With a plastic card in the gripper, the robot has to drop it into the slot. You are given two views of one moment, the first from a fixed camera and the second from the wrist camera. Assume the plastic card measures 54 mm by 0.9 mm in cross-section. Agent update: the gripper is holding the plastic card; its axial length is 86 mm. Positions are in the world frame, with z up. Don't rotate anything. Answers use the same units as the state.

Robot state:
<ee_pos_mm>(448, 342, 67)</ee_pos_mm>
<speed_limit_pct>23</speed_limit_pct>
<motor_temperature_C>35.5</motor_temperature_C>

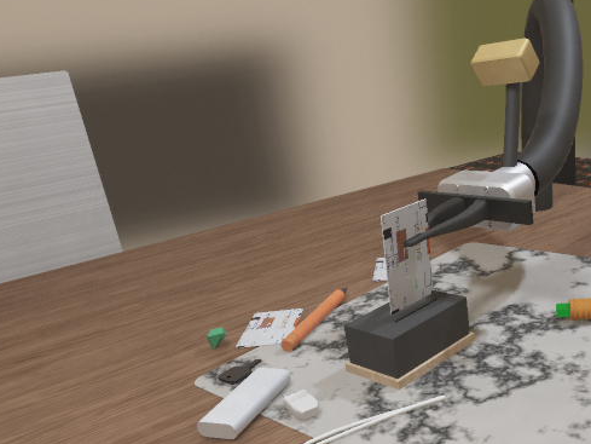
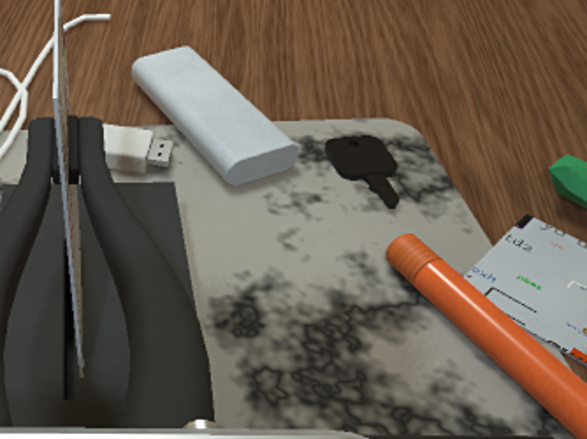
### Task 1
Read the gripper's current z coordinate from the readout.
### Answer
67 mm

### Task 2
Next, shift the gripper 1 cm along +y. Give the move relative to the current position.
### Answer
(0, 10, 0)

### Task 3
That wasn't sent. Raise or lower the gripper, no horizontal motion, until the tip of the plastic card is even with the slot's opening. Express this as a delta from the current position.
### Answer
(0, 0, -6)
